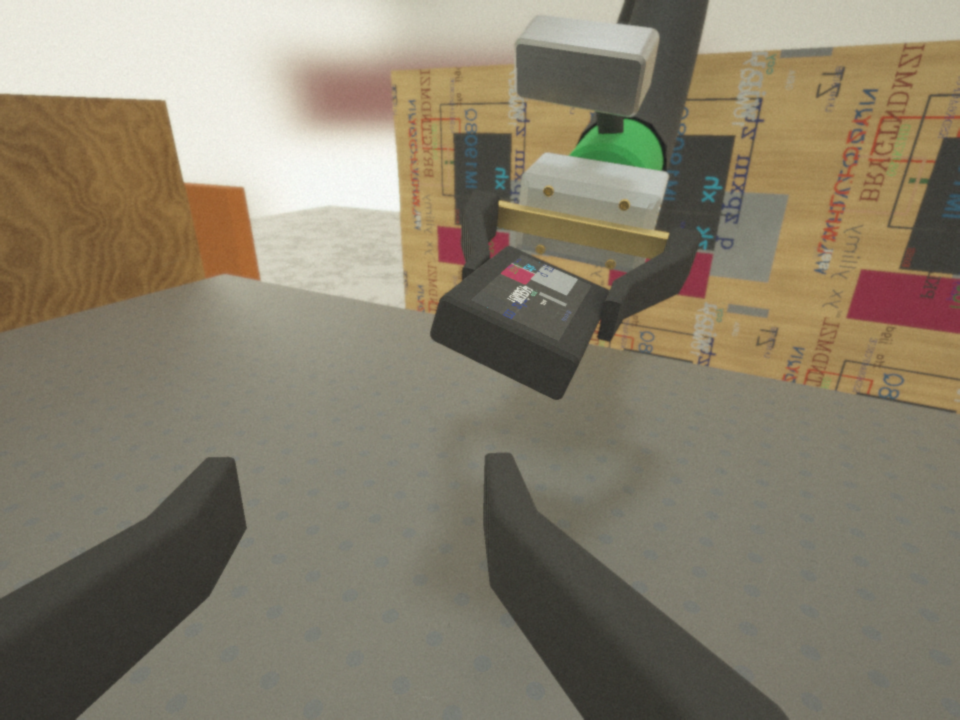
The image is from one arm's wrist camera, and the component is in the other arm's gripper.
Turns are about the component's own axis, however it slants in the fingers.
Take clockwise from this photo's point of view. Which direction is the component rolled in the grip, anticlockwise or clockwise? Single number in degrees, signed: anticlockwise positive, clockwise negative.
-11

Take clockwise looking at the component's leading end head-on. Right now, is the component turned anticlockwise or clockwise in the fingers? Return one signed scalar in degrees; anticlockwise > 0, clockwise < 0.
-11

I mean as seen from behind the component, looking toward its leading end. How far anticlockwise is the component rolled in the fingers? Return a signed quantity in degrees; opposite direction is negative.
+11

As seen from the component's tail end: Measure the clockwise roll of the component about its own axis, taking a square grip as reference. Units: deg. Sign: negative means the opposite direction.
-11
